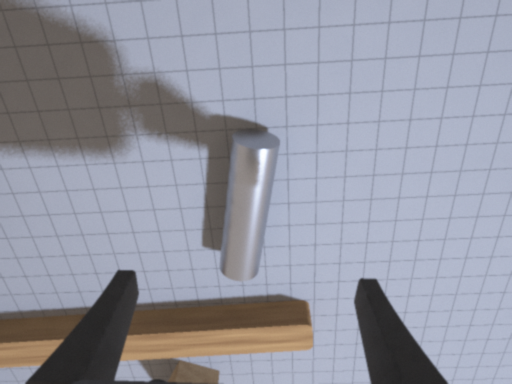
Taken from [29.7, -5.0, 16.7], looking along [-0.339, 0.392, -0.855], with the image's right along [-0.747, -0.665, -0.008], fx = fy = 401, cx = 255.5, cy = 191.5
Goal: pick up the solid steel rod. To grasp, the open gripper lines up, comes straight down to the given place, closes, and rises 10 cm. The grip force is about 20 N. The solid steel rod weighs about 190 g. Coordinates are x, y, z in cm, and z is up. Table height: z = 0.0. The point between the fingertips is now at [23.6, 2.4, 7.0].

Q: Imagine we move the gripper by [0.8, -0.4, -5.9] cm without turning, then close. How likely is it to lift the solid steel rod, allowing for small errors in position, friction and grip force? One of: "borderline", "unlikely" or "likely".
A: borderline

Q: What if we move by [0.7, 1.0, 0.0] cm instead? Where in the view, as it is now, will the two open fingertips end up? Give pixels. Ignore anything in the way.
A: [103, 288] and [319, 295]

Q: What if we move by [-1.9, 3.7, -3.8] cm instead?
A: [149, 288] and [305, 294]

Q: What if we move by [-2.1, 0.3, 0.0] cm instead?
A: [185, 317] and [390, 324]
